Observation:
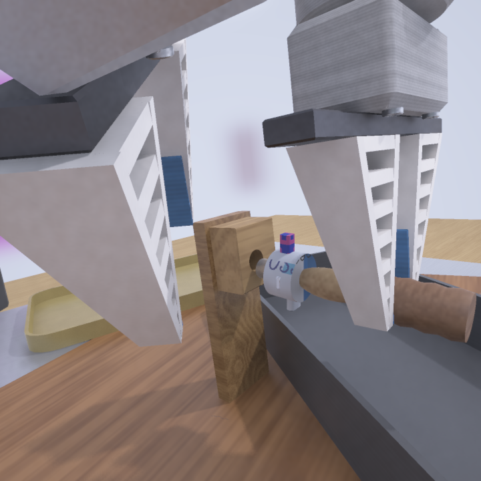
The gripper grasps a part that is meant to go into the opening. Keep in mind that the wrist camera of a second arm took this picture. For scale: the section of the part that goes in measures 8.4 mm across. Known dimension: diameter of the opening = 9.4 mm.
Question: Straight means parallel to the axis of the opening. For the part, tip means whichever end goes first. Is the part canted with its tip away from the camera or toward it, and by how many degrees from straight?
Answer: Tip toward the camera, 2°
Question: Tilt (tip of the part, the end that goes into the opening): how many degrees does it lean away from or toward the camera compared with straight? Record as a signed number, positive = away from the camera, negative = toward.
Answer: -2°
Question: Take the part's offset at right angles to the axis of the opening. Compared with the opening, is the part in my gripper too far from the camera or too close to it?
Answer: It's too far from the camera.
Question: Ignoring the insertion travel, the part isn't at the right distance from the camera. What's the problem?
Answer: It's too far from the camera.
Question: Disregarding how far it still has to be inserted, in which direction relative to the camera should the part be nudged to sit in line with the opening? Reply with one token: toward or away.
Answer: toward
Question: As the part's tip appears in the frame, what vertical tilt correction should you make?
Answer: Tip tilted down
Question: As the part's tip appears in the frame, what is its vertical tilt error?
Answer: Tip tilted up
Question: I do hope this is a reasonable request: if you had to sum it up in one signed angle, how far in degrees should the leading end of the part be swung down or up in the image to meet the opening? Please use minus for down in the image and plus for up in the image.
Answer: -6°
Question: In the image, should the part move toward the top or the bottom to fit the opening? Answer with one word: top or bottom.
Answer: top
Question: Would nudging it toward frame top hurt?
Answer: No
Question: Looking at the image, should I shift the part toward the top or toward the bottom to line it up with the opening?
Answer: Shift it toward the top of the image.
